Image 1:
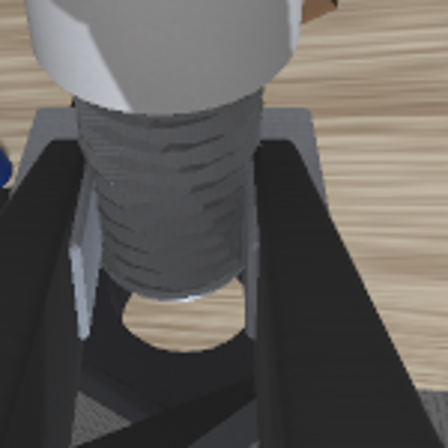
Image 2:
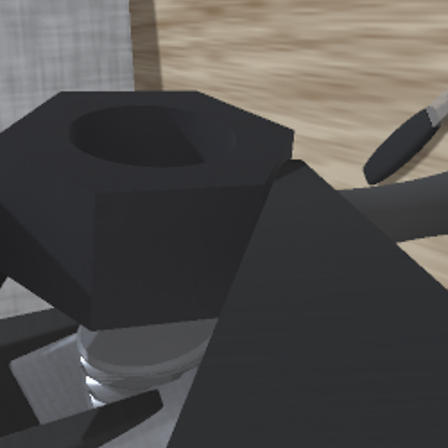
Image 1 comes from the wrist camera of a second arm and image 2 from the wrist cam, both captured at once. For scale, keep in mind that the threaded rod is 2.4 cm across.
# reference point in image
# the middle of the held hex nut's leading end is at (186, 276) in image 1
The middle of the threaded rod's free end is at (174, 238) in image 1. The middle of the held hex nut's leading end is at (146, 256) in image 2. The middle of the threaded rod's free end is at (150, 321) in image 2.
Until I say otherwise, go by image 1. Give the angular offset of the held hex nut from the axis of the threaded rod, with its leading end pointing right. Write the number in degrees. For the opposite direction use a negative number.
-1.2

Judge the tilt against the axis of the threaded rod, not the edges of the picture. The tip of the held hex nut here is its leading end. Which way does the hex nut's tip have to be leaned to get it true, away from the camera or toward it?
Away

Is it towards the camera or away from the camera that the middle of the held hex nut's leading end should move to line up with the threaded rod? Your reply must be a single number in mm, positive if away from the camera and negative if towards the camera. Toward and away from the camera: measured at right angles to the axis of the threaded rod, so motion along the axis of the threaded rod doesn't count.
-1.1

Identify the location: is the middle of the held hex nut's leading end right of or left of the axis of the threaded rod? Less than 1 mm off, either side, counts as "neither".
right

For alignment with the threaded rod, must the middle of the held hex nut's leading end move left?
yes
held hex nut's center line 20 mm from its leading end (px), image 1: (190, 325)
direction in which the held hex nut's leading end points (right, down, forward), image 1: [-0.01, -0.58, -0.82]
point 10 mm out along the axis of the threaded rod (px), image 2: (141, 268)
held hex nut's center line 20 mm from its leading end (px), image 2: (152, 136)
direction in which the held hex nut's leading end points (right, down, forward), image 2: [-0.12, 0.93, 0.34]
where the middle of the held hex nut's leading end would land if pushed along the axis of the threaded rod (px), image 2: (155, 314)
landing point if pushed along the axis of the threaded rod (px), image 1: (185, 232)

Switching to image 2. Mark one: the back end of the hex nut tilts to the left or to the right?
right

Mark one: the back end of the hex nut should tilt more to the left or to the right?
left

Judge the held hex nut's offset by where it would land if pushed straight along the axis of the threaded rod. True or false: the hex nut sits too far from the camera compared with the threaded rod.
True
